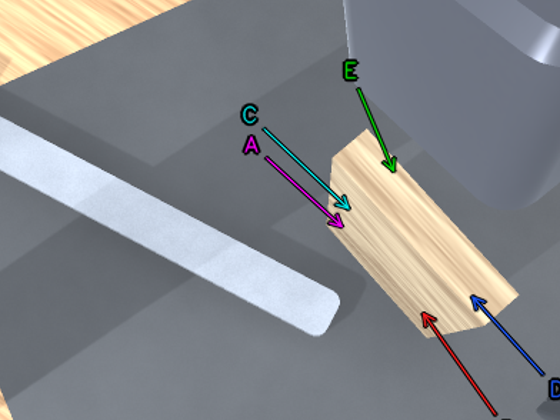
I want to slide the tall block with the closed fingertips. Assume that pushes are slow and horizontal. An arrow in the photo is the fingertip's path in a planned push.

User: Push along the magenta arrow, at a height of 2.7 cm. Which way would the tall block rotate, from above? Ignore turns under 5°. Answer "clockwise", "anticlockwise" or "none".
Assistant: none
